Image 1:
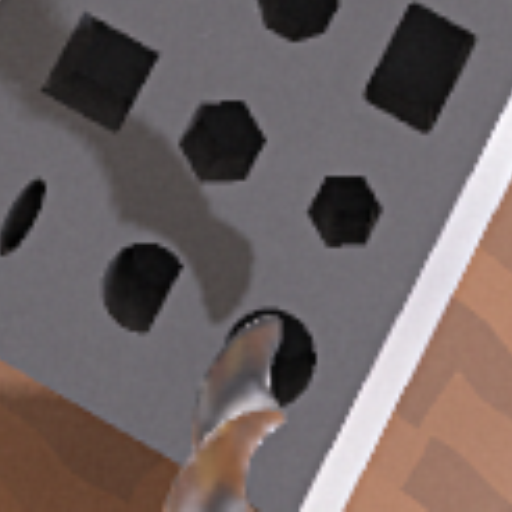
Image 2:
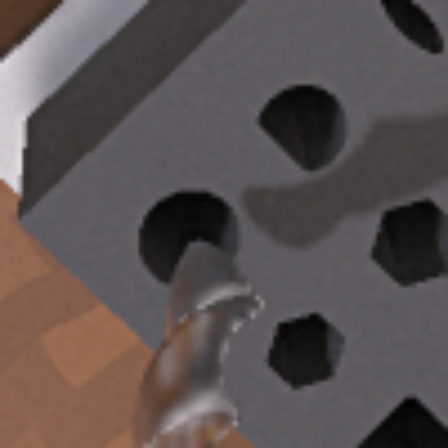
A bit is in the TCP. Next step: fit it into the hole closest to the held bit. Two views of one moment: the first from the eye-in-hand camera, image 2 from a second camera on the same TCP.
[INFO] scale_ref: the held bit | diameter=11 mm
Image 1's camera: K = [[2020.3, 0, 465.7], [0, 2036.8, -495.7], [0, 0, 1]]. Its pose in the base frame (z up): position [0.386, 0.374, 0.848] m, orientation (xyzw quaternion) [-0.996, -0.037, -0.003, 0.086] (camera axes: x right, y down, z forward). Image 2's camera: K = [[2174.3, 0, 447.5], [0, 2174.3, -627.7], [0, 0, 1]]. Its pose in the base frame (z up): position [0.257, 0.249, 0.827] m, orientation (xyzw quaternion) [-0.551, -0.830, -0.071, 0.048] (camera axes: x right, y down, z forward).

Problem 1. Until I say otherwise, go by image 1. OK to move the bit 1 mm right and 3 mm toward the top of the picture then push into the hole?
No. That move goes the wrong way. Tilt the bit's tail end 10 degrees toward the top of the picture, pivoting on its leading end. Shift the bit 1 mm right and 3 mm toward the bottom of the picture. Then slide it straight in.
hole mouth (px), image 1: (268, 358)
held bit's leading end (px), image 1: (254, 352)
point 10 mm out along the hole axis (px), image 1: (261, 377)
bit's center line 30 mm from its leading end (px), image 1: (227, 463)
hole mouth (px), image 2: (189, 238)
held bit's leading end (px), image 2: (220, 277)
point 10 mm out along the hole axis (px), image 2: (193, 277)
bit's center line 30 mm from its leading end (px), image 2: (191, 396)
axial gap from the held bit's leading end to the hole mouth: 10 mm
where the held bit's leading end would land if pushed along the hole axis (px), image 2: (216, 238)
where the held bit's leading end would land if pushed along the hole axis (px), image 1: (261, 333)
